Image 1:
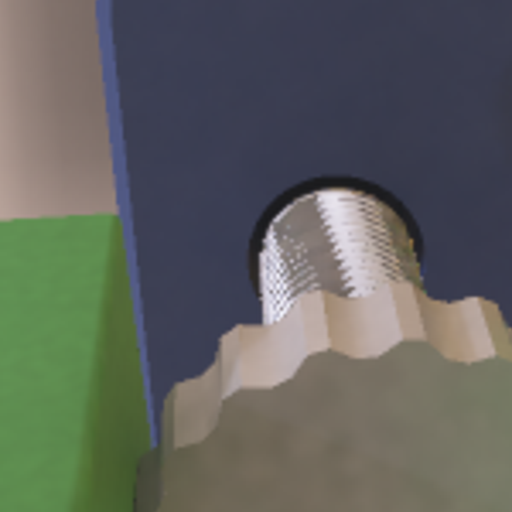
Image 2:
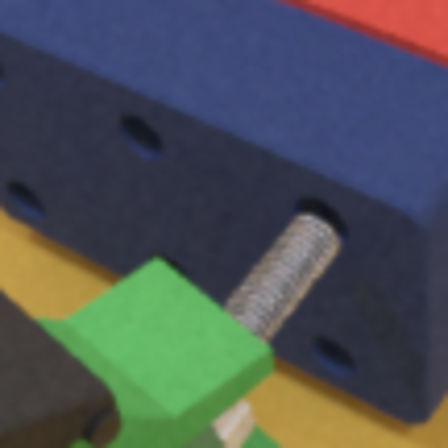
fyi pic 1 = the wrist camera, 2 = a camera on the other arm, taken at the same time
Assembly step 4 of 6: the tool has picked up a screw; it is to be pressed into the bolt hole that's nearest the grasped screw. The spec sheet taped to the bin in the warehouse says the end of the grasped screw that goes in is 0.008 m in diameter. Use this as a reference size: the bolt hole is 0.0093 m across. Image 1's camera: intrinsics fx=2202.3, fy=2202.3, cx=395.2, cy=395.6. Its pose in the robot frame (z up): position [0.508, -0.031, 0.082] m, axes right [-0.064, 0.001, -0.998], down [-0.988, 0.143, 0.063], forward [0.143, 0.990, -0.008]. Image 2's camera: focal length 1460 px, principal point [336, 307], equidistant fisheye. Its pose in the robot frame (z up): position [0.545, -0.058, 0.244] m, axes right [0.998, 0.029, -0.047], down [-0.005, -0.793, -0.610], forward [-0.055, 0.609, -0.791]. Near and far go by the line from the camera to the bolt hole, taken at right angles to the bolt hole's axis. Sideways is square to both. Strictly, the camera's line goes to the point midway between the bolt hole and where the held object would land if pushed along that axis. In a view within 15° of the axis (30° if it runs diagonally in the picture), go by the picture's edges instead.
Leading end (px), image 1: [336, 259]
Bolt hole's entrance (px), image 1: [336, 260]
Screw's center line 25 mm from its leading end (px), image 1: [371, 460]
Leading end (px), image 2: [317, 233]
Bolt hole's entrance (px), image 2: [321, 220]
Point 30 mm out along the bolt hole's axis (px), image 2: [199, 363]
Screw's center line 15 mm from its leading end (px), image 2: [259, 307]
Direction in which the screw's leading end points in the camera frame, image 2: [0.54, -0.71, 0.45]
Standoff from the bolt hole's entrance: 2.4 mm
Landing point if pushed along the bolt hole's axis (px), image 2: [326, 223]
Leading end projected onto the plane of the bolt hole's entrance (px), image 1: [336, 243]
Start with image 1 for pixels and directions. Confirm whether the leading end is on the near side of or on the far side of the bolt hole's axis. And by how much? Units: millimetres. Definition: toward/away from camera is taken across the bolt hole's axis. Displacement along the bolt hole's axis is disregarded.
Near side, 0.9 mm
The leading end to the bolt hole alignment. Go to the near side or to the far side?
Far side
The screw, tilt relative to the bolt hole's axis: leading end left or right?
Left
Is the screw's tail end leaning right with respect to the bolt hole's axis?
Yes
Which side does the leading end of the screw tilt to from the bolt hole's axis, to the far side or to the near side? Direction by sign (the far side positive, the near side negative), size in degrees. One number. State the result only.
+1
